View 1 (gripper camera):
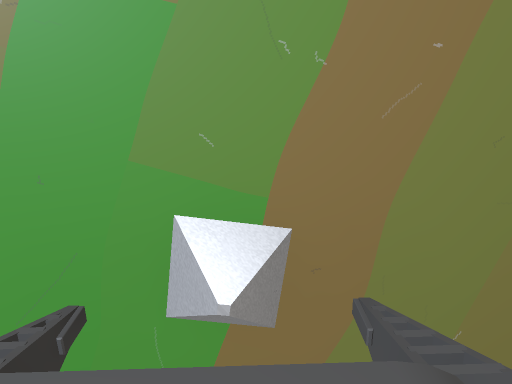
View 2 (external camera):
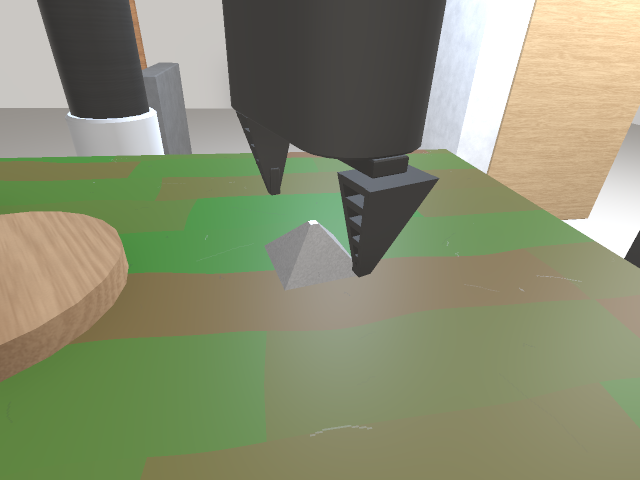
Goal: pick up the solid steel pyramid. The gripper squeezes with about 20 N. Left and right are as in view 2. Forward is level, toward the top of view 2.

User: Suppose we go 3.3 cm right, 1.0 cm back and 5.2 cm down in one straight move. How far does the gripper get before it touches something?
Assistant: About 2.5 cm
